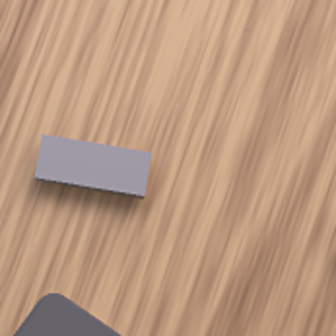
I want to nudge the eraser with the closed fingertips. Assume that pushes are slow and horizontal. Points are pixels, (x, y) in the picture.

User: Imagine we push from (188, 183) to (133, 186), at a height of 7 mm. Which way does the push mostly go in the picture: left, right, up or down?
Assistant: left

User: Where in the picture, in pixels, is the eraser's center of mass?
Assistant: (93, 166)

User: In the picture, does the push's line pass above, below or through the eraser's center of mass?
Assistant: Below it

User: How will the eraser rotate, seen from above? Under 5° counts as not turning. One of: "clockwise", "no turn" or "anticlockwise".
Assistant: clockwise
